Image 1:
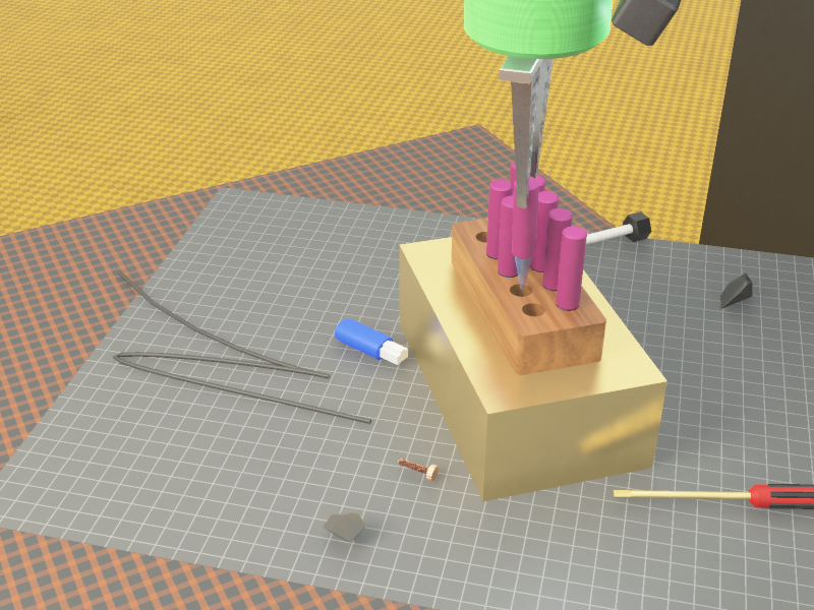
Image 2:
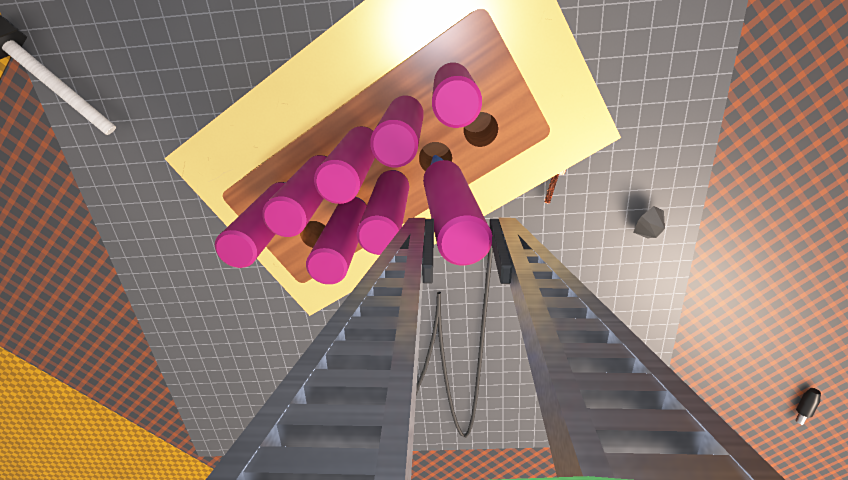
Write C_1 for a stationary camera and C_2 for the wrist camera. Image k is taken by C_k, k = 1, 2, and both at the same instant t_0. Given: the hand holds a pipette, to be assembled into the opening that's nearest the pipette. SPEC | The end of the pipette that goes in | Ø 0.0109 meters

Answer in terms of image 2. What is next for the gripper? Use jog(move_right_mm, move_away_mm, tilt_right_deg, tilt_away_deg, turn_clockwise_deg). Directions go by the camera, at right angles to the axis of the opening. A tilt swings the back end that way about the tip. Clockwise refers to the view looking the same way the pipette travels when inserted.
jog(0.0, 0.7, -6, 0, 0)
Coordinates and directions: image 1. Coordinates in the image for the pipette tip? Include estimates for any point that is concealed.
[522, 288]
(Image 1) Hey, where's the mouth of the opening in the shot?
[520, 290]
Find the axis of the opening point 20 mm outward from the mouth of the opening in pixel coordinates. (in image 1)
[522, 261]
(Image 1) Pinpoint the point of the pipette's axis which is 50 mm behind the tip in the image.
[525, 219]
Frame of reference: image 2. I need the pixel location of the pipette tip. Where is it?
[435, 157]
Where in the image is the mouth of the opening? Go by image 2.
[435, 158]
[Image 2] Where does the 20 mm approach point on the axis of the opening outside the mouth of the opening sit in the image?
[435, 173]
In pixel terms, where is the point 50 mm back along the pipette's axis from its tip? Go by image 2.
[452, 204]
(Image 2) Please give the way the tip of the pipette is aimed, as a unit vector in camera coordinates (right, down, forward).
[-0.07, -0.44, 0.89]
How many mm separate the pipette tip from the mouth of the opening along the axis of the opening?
1 mm
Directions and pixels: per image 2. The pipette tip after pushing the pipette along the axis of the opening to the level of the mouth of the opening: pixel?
[435, 156]
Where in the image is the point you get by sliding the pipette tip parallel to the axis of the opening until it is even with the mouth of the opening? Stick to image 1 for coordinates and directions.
[522, 290]
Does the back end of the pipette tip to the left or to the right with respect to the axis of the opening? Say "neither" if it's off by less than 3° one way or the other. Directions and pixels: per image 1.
neither
